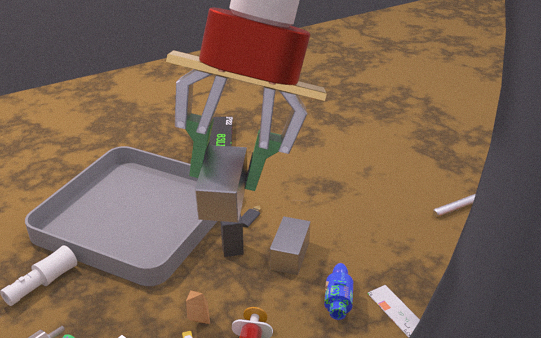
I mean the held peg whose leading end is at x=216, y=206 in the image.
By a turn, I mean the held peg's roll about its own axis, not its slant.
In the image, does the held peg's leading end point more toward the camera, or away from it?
toward
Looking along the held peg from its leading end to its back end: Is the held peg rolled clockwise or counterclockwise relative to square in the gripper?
counterclockwise
